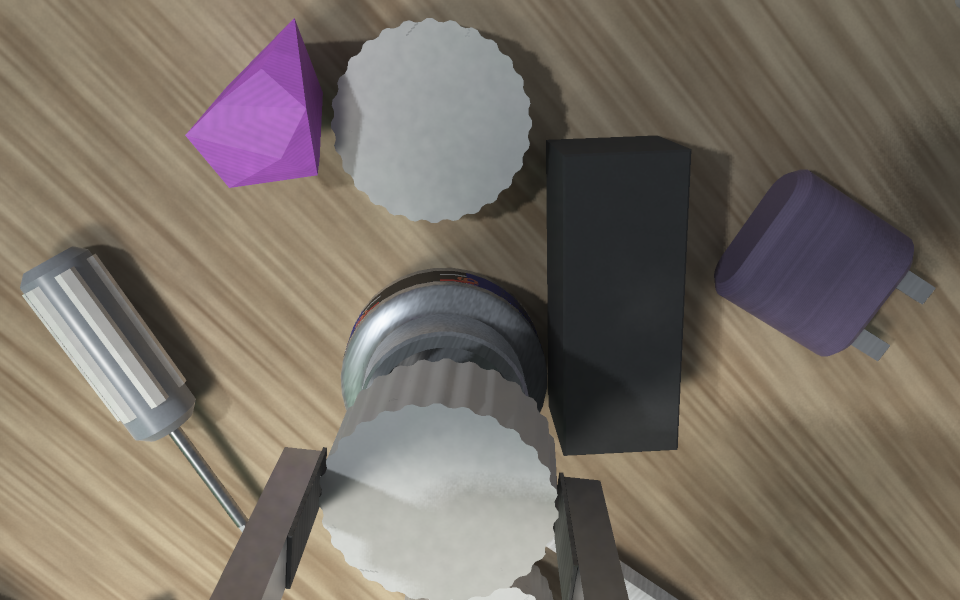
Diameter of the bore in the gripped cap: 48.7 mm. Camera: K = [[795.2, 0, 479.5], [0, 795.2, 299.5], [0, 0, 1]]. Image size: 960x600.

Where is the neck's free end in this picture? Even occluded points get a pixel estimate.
(445, 413)
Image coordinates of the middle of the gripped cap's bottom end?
(446, 455)
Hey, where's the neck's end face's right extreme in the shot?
(526, 411)
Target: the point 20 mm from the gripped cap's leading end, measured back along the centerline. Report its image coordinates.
(437, 505)
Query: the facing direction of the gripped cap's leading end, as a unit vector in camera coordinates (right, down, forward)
[0.06, -0.38, 0.92]
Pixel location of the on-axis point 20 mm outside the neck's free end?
(445, 447)
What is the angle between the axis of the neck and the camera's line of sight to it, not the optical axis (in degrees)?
26°
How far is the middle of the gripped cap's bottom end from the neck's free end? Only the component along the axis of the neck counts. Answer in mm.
24.4 mm
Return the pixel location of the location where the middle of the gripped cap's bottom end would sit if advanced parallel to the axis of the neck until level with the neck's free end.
(445, 413)
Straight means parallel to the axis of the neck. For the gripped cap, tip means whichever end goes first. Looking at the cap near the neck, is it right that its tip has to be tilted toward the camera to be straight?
No
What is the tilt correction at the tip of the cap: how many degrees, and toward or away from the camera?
5° away from the camera
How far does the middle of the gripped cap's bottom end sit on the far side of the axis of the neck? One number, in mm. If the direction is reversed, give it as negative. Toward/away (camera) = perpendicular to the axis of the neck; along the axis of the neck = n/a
0.0
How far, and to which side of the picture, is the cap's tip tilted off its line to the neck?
6° to the right
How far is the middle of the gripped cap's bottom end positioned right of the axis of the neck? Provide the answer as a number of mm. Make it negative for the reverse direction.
0.2
